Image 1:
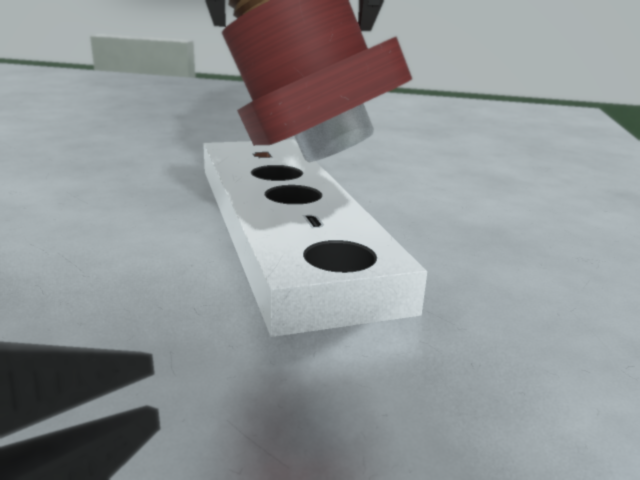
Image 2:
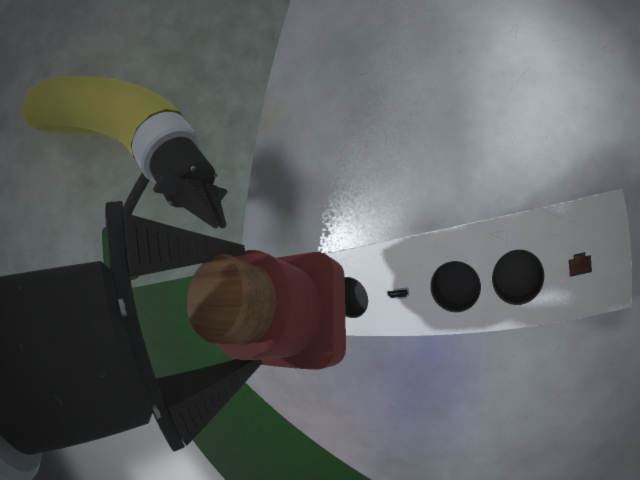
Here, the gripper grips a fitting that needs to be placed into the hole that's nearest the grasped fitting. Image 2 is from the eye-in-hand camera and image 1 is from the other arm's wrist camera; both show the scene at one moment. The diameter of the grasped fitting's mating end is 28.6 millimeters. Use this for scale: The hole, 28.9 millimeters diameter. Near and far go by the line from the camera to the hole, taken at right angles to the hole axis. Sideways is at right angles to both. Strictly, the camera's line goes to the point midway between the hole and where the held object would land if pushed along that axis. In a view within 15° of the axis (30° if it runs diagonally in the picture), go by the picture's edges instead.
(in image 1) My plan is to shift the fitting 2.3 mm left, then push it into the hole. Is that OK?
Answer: Not yet. That move goes the wrong way. Tilt the fitting's back end 26 degrees right and 8 degrees toward the camera, pivoting on its tip. Move the fitting 2.3 mm right. Then guide it straight in.
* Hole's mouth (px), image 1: (340, 255)
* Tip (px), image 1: (340, 147)
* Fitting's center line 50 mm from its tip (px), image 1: (285, 18)
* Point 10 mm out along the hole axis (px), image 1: (341, 233)
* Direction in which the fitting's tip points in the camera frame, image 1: [0.40, 0.88, 0.25]
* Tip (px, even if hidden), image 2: (306, 315)
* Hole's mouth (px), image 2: (349, 297)
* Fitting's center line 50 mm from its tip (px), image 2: (249, 305)
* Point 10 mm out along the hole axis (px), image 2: (341, 301)
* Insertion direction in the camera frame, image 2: [0.60, -0.11, 0.79]
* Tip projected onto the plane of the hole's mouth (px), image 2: (349, 294)
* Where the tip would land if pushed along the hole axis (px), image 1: (334, 255)
